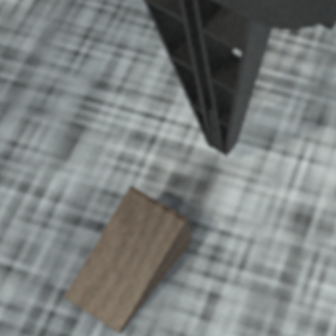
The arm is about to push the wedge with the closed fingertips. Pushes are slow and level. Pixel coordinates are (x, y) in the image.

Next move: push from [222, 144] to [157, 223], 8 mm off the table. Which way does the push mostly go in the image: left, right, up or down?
down

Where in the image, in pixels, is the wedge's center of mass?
[136, 250]

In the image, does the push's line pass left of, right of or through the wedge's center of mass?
Through it

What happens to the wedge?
It slides along with almost no turn.
